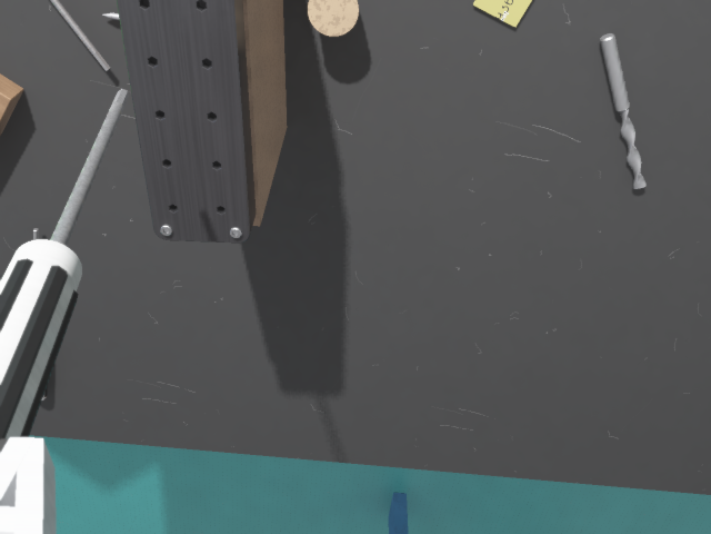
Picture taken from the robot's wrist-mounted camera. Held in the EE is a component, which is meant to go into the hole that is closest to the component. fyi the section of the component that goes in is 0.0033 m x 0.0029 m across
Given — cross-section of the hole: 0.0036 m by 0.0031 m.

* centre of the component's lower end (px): (123, 93)

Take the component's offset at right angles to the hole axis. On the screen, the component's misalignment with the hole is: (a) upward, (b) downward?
(a) upward

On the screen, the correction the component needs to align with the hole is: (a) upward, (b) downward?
(b) downward
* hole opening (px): (152, 62)
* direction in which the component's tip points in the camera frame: [-0.10, -0.59, 0.80]

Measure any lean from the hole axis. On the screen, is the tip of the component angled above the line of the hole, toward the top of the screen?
Yes

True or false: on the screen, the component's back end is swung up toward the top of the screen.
False

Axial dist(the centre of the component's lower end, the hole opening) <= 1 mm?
no
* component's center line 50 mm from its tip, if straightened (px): (58, 169)

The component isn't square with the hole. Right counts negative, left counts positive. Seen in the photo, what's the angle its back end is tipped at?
-8°

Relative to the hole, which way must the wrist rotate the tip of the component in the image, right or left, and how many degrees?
Right, 8 degrees
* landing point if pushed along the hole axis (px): (156, 55)
